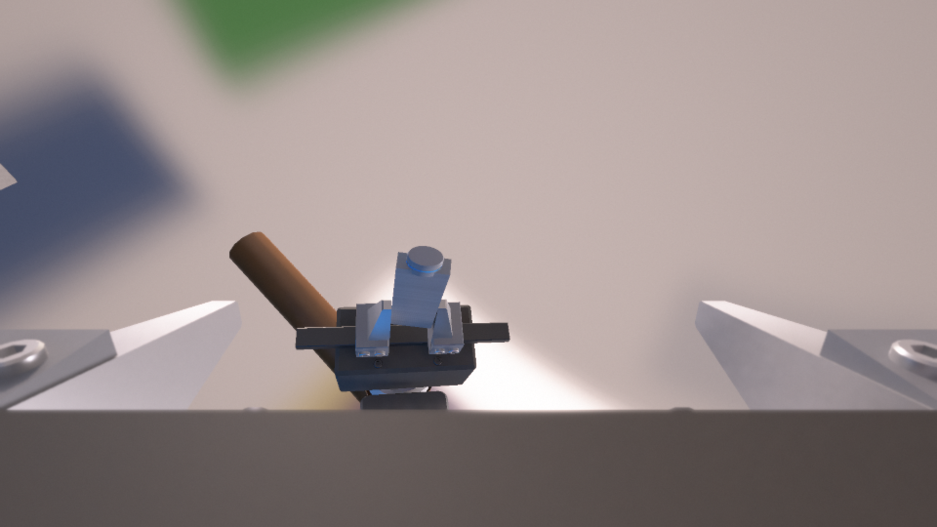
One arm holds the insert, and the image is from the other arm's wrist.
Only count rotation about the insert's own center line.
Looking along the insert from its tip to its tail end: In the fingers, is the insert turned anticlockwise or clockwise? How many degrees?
clockwise, 8 degrees
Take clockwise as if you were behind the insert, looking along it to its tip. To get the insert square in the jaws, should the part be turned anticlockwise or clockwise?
clockwise
